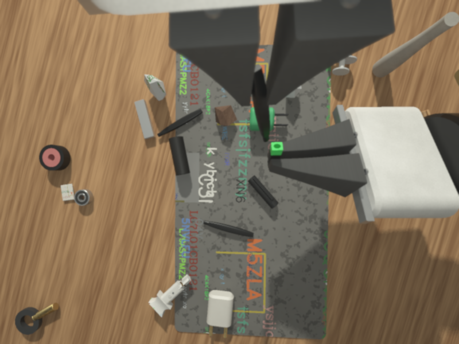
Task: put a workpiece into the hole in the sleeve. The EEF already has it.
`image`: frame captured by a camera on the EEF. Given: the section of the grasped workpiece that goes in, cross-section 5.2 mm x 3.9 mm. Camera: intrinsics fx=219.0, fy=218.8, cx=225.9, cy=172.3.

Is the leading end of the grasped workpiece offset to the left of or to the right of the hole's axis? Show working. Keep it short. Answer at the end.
Tip at [266, 139], hole at [277, 146]
Gap along the axis ≈ 1.4 mm
Pushed straight in, it lands at [266, 140]
Its miss has a component of 11.9 px to the left
Scale that way ≈ 1.31 px/mm
Offset = 11.9 / 1.31 = 9.1 mm
=> left
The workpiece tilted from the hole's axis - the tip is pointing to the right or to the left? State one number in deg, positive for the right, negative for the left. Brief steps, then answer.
Tip at [266, 139]
50 mm back along its center line: [259, 92]
If it were straight, that would be at [274, 91]
The difference has a component of 14.6 px to the left
At about 1.76 px/mm, that's 14.6 / 1.76 = 8.3 mm
Its back end leans asin(8.3 / 50) = 10° that way, so its tip points to the right
=> 10
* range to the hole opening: 17.4 cm
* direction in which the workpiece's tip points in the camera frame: [0.24, 0.41, 0.88]
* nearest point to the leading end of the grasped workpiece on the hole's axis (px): [277, 145]
